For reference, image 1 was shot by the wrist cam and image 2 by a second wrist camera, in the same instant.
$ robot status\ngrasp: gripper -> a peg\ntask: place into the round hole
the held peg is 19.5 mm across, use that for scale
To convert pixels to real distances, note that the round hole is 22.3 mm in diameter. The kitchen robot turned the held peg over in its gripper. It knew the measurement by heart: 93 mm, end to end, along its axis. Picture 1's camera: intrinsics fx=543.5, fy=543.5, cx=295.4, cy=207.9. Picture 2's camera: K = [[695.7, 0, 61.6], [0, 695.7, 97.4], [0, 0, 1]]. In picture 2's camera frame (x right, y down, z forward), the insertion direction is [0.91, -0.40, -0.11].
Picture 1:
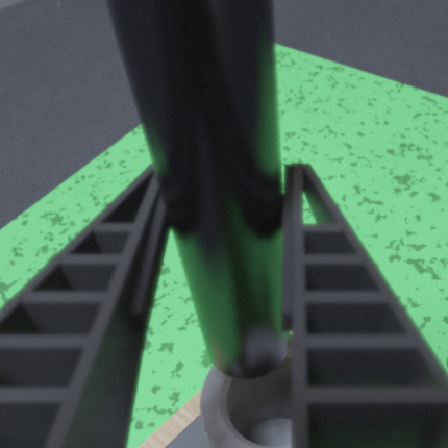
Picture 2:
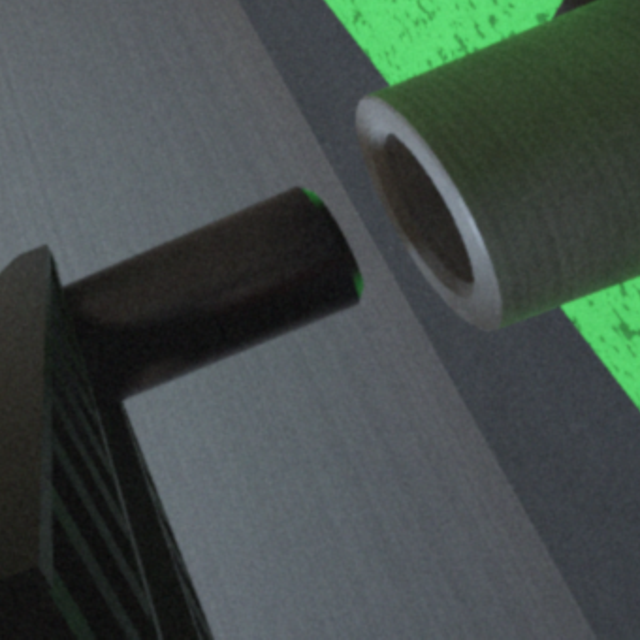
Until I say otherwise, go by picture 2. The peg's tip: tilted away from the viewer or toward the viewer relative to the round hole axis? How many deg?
1 degree away
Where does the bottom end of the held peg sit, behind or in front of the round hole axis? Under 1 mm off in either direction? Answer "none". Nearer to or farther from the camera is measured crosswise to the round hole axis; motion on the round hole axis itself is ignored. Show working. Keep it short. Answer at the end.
Picture 2: tip at (335,239), round hole at (417,210)
Picture 1: tip at (249,342), round hole at (273,395)
Let g be the gap along the axis, d the offset away from picture 2's camera, and s the offset downward in picture 2
s ≈ -0.3 mm
In picture 2 it looks 12.5 mm out along the axis: 0.97 g + 0.26 d = 12.5
In picture 1 it looks 12.2 mm out along the axis: 0.42 g + 0.79 d - 0.44 s = 12.2
Solving: g = 10.3 mm, d = 9.8 mm
Answer: behind
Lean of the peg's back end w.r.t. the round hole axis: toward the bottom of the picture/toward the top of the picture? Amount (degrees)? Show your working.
Tip at (335,239)
30 mm back along its center line: (157,314)
If it were straight, that would be at (155,310)
The difference has a component of 4.5 px toward the bottom of the picture
At about 6.65 px/mm, that's 4.5 / 6.65 = 0.7 mm
Its back end leans asin(0.7 / 30) = 1° that way, so its tip points toward the top of the picture
Answer: 1 degree down
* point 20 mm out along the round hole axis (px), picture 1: (269,353)
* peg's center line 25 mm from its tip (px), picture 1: (238,281)
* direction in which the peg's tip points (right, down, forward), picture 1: [0.02, 0.67, 0.74]
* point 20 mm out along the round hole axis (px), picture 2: (281,263)
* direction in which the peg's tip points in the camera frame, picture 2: [0.91, -0.41, -0.09]
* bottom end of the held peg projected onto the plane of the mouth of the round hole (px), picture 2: (399,214)
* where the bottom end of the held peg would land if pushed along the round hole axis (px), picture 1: (252,364)
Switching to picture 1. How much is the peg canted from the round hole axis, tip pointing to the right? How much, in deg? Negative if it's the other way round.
1
